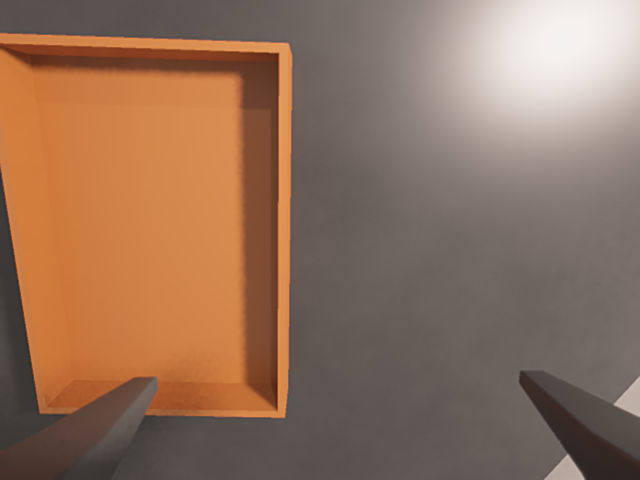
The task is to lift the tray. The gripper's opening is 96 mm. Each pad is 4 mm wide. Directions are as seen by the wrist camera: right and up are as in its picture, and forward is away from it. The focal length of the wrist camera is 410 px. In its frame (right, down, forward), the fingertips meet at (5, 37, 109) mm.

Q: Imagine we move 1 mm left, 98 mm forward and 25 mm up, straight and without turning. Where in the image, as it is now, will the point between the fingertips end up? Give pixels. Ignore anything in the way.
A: (327, 264)

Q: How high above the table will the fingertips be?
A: 35 mm

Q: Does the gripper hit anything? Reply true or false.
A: false
